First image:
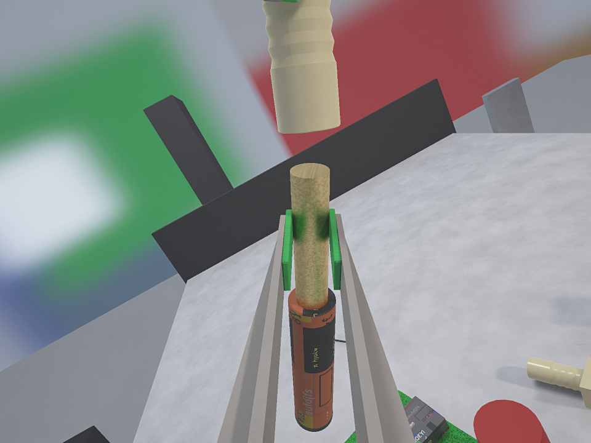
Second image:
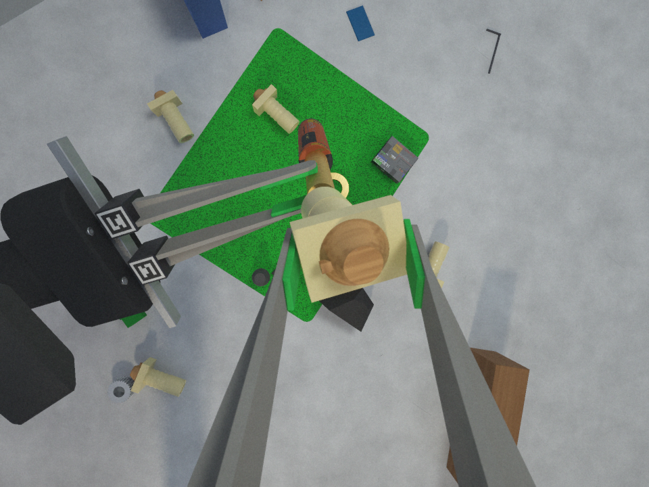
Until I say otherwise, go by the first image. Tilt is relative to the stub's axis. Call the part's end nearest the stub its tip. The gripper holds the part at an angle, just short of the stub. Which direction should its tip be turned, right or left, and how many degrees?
Left, 5 degrees
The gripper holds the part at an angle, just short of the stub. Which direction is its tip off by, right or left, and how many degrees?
Right, 5 degrees
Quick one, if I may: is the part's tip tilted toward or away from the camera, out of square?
Toward
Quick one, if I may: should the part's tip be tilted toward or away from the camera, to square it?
Away
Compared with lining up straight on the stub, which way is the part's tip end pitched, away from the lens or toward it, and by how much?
Toward the lens, 9°
